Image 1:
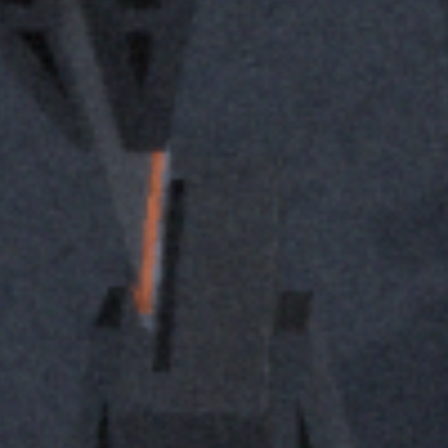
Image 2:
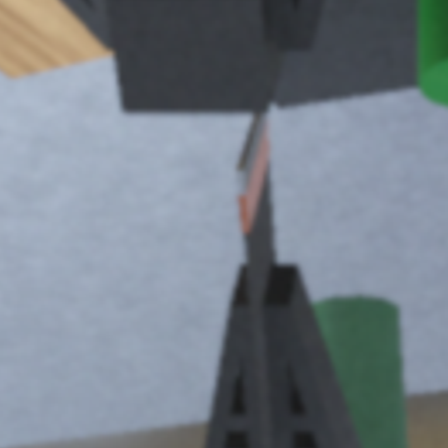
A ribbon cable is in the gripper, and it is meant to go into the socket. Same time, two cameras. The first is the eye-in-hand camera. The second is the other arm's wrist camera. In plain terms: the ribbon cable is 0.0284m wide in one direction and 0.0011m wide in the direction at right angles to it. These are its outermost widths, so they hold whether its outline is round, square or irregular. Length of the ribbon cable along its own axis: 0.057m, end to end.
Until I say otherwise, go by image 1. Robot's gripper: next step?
It's lined up and straight, so guide it straight in.
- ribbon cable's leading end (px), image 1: x=158, y=228
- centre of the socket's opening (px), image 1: x=169, y=271
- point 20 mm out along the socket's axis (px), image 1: x=148, y=190
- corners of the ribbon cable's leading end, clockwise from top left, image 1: x=162, y=134, x=171, y=134, x=153, y=327, x=144, y=327
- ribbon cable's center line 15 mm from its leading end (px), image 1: x=141, y=162
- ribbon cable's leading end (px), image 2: x=251, y=130
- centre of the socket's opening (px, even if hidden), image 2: x=246, y=61
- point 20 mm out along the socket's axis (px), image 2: x=256, y=183
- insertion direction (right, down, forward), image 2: [0.00, -0.85, -0.53]
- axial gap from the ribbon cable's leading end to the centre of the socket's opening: 11 mm
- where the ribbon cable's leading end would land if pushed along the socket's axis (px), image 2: x=246, y=61
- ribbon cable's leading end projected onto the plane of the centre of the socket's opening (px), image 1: x=169, y=271
